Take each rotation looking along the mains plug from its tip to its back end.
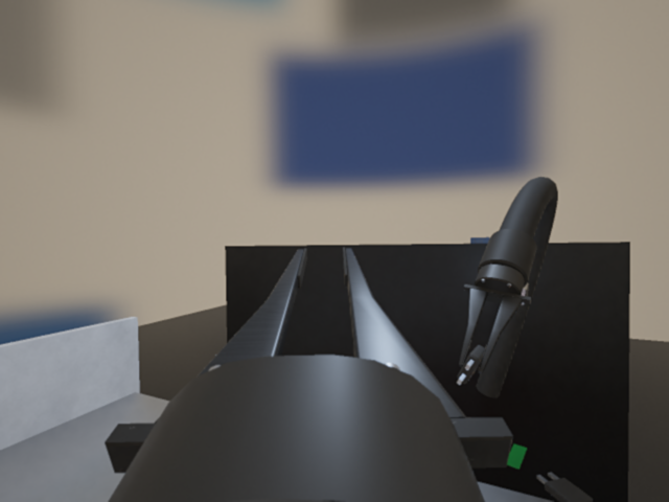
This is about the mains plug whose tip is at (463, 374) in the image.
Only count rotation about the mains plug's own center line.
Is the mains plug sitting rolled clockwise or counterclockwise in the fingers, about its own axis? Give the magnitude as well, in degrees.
clockwise, 17.6°
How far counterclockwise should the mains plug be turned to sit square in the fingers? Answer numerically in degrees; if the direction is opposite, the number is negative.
+17.6
